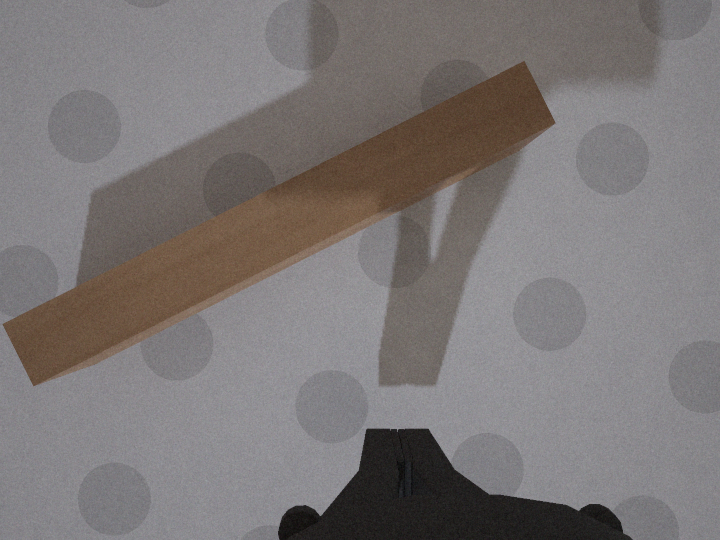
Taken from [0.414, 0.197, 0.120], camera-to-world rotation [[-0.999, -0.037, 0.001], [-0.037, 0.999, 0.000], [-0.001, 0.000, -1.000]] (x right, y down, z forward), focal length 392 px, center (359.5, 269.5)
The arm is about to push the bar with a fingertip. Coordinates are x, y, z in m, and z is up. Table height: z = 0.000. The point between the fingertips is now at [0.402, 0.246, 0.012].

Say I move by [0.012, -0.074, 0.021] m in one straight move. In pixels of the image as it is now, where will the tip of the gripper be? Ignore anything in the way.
[363, 154]

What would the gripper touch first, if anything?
Nothing
